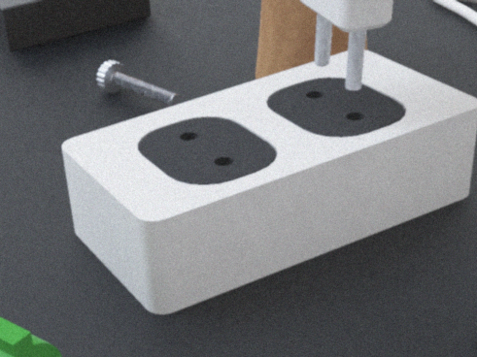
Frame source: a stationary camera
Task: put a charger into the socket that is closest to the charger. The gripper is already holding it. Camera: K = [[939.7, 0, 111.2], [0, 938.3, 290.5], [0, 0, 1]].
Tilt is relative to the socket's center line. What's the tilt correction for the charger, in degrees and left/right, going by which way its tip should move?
2.1° right
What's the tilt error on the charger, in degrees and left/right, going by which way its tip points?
2.1° left
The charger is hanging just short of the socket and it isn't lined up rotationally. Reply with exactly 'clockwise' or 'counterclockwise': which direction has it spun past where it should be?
clockwise
